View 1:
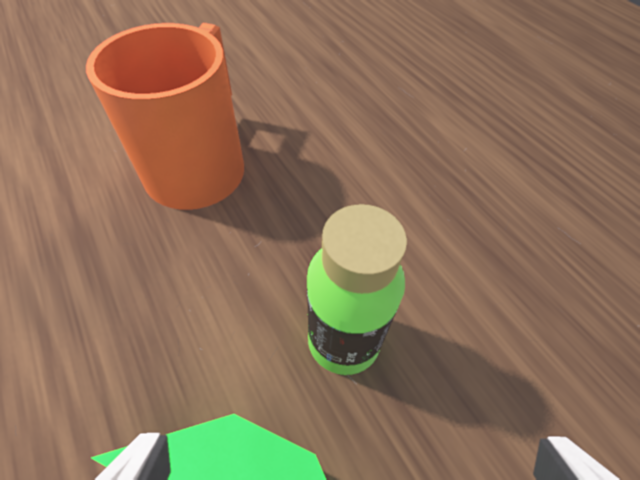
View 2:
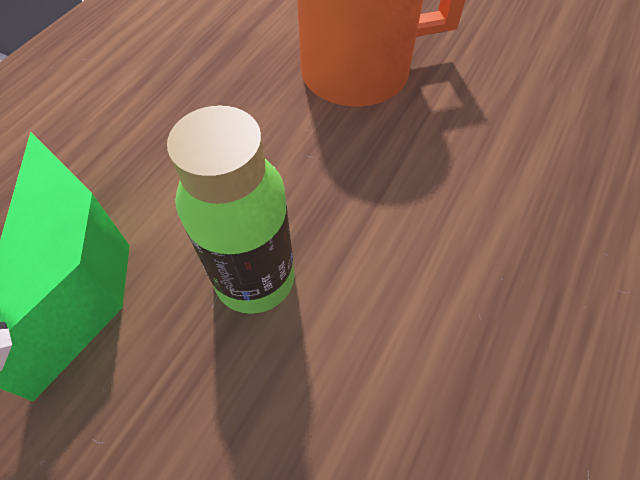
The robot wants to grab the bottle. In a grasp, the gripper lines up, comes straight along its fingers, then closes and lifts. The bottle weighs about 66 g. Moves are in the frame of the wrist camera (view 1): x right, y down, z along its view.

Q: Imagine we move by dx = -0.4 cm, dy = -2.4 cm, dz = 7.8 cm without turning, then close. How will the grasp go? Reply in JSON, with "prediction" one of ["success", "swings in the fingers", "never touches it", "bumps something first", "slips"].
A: {"prediction": "success"}
